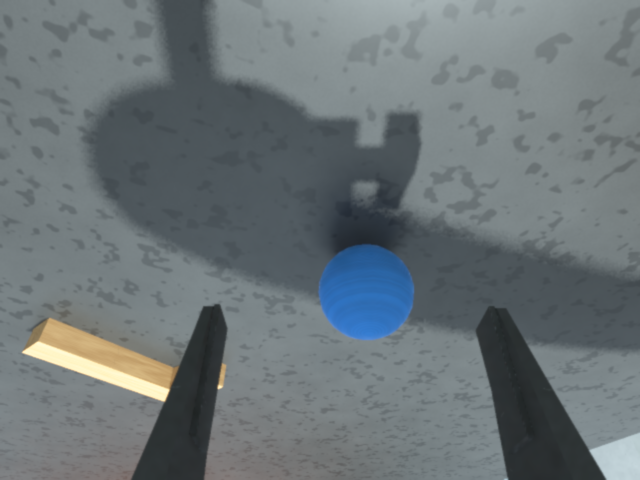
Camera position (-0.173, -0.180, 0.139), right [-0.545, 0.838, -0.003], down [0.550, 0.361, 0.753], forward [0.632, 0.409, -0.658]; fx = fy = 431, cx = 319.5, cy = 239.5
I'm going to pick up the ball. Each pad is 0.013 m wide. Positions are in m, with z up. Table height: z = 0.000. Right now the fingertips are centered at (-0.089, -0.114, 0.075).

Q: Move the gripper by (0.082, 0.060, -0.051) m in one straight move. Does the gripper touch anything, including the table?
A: No

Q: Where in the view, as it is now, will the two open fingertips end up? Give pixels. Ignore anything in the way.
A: (280, 333) and (416, 334)

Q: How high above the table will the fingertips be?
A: 0.025 m

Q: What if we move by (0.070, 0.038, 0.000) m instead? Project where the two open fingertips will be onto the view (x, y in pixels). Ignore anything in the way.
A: (241, 414) and (414, 415)

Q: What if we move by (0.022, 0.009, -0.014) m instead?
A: (229, 316) and (439, 317)

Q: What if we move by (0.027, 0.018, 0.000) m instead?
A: (241, 365) and (456, 367)

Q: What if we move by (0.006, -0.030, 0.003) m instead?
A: (104, 303) and (387, 305)

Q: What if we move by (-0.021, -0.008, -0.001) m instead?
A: (229, 266) and (524, 268)

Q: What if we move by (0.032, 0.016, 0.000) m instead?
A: (230, 370) and (440, 372)

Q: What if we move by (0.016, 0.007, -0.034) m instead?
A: (238, 258) and (437, 260)

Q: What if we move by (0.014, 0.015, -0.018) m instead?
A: (255, 302) and (466, 304)
